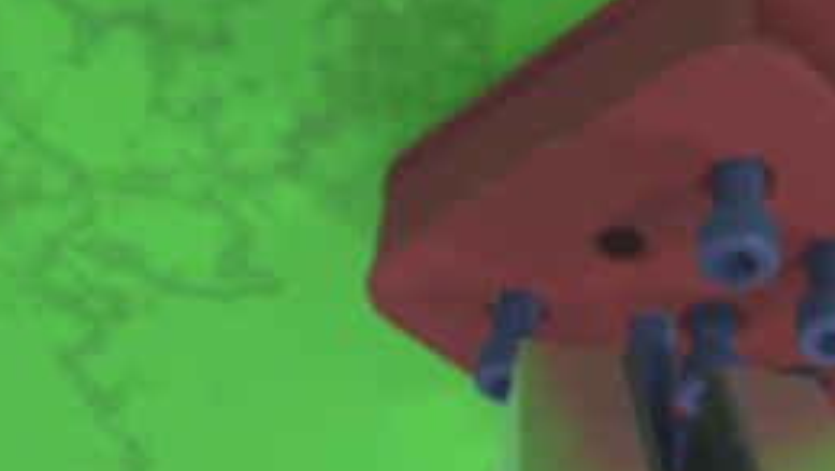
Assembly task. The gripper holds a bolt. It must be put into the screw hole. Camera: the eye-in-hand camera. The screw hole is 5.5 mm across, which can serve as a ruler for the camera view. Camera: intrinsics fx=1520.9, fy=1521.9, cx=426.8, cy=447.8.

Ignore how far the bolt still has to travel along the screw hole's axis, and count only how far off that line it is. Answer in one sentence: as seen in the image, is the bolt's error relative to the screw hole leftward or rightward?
Its error is rightward.
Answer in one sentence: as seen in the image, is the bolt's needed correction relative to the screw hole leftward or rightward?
Its needed correction is leftward.
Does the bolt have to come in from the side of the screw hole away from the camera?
Yes
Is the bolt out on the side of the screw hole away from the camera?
Yes
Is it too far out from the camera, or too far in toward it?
Too far out from the camera, 3 mm.
